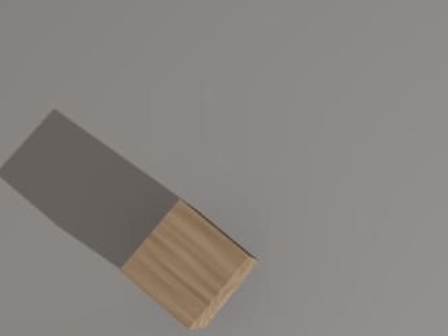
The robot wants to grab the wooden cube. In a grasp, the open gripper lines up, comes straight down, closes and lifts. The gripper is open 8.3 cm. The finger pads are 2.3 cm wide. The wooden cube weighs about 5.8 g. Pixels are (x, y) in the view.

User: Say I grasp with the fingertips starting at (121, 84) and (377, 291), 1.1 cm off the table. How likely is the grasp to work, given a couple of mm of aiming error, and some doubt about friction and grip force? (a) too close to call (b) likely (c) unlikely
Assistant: a
